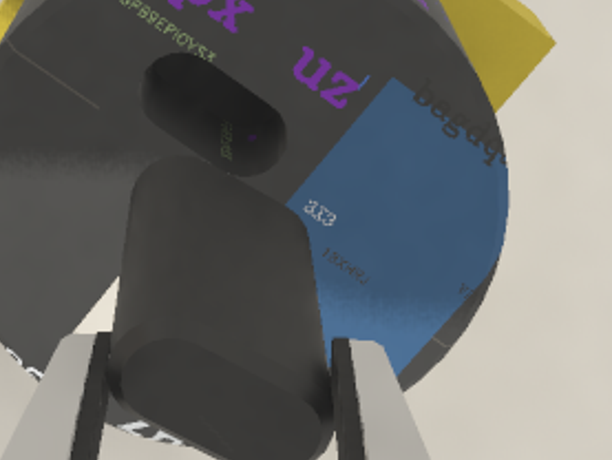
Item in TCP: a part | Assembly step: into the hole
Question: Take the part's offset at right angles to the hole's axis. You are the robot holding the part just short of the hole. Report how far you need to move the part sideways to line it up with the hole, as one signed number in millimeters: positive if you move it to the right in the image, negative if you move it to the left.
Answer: -1.4 mm
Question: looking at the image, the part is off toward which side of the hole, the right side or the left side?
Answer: the right side
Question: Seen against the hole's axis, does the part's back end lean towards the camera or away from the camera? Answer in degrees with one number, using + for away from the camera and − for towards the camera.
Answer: 1.0
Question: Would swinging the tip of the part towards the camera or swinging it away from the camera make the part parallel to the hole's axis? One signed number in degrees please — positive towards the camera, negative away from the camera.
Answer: -1.0
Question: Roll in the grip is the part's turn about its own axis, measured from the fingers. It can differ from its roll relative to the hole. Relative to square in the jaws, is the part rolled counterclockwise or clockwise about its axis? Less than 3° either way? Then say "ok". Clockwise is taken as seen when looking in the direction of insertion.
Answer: clockwise
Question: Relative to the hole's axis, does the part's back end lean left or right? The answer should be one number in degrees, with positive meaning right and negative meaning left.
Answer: 1.4
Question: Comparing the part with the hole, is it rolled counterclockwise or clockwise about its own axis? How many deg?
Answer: counterclockwise, 4.9°
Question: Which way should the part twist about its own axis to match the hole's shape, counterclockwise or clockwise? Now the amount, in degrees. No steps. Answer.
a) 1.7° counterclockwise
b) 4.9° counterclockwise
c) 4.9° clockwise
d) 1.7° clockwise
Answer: c
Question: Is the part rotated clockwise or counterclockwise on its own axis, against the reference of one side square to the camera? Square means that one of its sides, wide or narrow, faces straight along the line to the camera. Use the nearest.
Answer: clockwise
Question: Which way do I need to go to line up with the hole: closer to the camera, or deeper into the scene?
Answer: Closer to the camera.
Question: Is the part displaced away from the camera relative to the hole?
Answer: Yes
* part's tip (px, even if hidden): (220,217)
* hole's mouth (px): (213,115)
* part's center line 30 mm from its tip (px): (222,399)
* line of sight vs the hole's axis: 21.9°
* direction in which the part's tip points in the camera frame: [-0.06, -0.31, 0.95]
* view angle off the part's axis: 27.4°
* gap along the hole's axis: 23.6 mm
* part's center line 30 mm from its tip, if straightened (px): (213,393)
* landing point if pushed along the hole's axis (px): (224,127)
